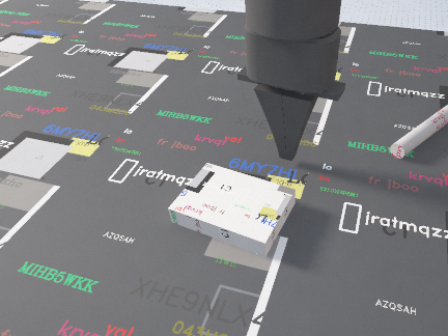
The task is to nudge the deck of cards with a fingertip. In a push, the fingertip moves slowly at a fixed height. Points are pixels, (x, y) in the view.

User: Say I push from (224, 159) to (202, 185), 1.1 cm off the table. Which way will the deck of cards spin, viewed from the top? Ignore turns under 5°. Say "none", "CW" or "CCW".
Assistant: CCW
